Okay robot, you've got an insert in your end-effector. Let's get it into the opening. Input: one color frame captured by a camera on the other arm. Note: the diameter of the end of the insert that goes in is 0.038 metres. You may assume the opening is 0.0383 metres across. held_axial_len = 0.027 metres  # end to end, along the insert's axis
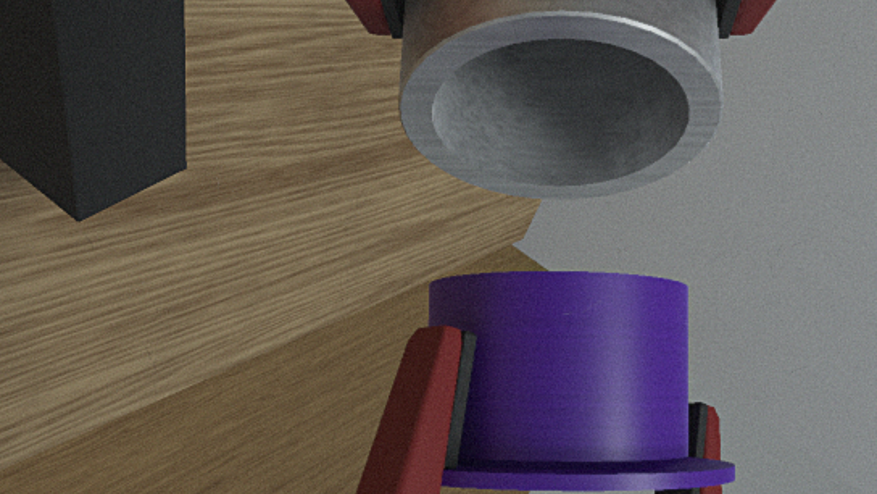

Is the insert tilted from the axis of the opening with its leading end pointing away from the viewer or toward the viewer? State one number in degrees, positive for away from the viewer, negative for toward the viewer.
-18

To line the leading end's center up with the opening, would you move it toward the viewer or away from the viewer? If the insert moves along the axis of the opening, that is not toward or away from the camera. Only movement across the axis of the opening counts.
Toward

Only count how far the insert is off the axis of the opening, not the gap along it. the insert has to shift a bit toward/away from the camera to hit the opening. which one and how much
toward, 7.9 mm
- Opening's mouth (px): [560, 121]
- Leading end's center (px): [558, 287]
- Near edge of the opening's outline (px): [560, 38]
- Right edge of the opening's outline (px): [688, 120]
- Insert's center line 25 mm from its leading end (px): [556, 458]
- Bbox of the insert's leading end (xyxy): [430, 270, 686, 300]
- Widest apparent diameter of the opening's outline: 257 px
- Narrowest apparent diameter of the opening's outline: 147 px
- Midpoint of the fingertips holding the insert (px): [582, 372]
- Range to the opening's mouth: 15.2 cm
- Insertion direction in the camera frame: [0.00, -0.92, 0.39]

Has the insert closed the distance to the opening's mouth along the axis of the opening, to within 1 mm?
No
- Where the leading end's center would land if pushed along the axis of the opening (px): [558, 149]
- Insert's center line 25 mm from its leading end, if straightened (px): [558, 452]
